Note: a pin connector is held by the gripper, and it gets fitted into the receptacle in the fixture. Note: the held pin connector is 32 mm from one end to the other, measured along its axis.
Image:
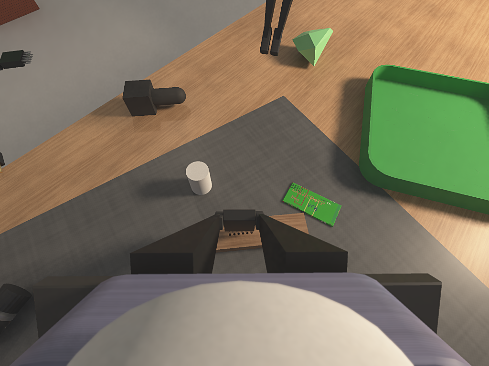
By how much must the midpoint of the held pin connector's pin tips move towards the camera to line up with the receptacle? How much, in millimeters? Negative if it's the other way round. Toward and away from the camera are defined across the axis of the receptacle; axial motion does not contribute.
-0.5
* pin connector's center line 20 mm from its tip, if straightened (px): (239, 220)
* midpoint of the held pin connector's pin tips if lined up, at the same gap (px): (240, 229)
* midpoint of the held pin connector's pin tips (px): (239, 229)
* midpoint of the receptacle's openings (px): (240, 231)

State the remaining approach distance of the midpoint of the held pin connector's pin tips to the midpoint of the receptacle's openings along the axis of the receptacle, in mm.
Unclear at this size: probably 0 to 16 mm. A closer look would help.
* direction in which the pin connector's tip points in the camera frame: [-0.01, 0.47, 0.88]

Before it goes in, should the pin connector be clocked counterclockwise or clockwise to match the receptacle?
counterclockwise

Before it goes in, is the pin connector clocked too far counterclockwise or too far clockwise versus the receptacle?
clockwise
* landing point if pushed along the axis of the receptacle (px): (239, 231)
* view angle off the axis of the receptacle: 18°

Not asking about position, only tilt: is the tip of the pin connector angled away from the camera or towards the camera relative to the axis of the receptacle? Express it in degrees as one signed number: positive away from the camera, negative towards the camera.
0
